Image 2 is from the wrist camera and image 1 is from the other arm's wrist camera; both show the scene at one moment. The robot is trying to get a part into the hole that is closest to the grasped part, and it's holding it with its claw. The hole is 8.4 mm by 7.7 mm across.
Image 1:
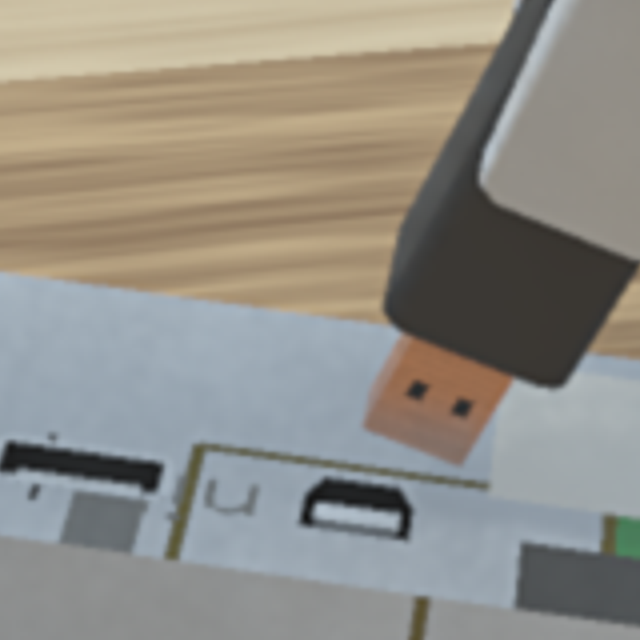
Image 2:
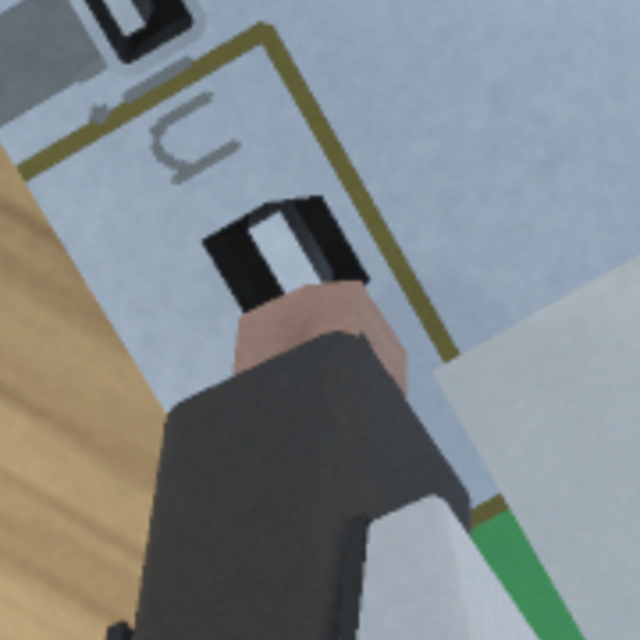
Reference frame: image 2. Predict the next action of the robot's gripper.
Tilt the part's back end 3° to the right and 21° toward the top of the picture, pivoting on its leading end. Move the part 2 mm to the left and 3 mm toward the top of the picture. Then guide it straight in.
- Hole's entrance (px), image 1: (358, 507)
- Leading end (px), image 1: (416, 417)
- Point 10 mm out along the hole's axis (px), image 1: (373, 392)
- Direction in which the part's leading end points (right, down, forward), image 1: [-0.32, 0.61, 0.72]
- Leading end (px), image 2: (329, 340)
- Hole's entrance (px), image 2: (291, 269)
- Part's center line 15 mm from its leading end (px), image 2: (317, 492)
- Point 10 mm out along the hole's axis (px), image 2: (290, 301)
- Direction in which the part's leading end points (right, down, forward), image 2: [0.02, -0.66, 0.75]
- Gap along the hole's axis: 8 mm
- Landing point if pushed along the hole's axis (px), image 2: (328, 312)
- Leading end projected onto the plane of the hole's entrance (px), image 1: (403, 509)
